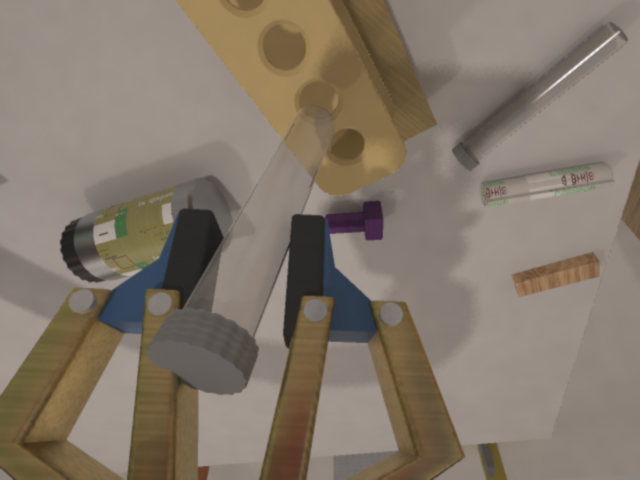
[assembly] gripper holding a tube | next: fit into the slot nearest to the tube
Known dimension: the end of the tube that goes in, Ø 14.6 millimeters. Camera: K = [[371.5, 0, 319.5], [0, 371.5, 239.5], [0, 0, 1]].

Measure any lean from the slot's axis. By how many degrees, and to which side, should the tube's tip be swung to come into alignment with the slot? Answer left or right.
11 degrees, left
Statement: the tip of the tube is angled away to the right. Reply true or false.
true
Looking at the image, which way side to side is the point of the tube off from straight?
Right
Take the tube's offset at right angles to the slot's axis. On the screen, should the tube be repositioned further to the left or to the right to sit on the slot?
It should be repositioned further to the right.
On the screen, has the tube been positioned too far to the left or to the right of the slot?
It has been positioned too far to the left.
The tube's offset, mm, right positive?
-1 mm
